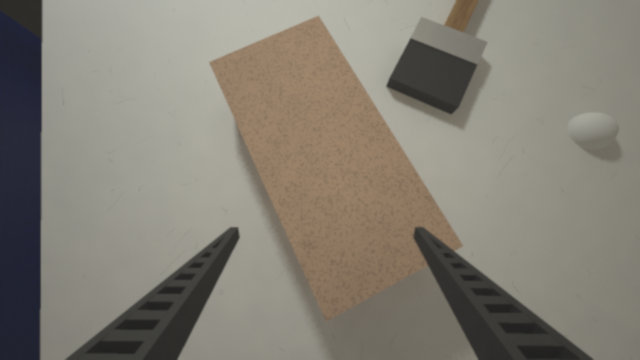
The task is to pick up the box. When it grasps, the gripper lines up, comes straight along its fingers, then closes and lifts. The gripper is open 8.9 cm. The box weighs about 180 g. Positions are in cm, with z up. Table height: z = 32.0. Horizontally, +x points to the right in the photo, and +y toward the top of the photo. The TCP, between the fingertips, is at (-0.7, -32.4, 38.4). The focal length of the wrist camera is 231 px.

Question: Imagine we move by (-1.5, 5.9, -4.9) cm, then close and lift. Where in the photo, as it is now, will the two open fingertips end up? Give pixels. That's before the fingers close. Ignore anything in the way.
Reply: (249, 155) and (364, 154)

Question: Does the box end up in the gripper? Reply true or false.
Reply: false

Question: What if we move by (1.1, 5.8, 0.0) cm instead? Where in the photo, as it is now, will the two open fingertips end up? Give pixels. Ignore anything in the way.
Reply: (266, 128) and (423, 126)
